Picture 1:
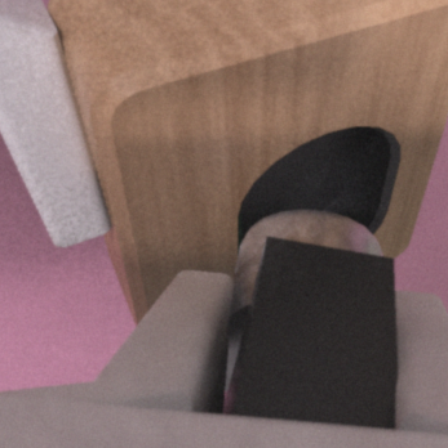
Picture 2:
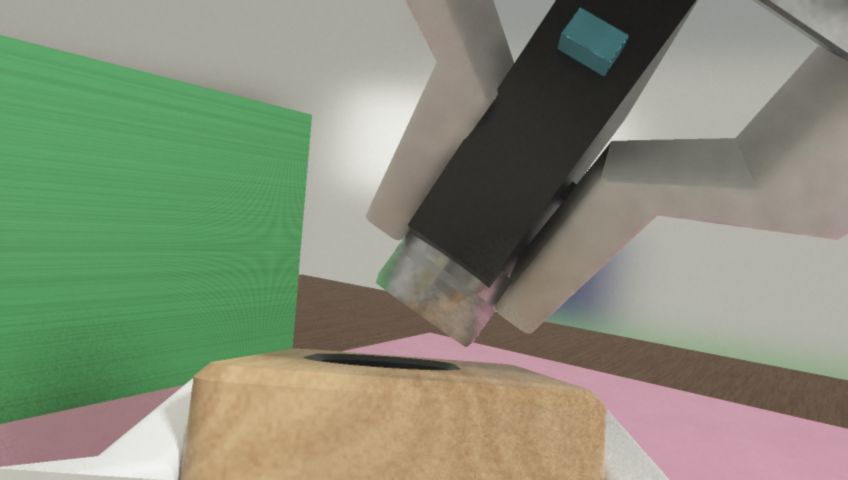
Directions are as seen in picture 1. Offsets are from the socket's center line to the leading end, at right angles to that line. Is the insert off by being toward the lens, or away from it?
Toward the lens, 2 mm.
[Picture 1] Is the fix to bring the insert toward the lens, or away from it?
Away from the lens, 2 mm.
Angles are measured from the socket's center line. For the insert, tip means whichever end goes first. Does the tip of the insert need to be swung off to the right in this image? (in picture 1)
No.
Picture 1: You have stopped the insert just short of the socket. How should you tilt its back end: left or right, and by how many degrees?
Right, 28°
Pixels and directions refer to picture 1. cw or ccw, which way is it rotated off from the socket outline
cw
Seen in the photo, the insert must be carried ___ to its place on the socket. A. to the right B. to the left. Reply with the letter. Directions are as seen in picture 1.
A
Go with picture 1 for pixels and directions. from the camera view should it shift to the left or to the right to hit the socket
to the right
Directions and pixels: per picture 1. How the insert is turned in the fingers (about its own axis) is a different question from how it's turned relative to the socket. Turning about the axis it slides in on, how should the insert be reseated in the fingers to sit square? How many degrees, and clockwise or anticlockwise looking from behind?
8 degrees anticlockwise
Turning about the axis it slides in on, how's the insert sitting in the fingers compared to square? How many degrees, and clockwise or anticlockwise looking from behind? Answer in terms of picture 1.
8 degrees clockwise
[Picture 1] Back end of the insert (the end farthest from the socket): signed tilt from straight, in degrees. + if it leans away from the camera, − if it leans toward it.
-13°
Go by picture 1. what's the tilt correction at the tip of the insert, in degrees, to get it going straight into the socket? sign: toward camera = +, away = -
+13°
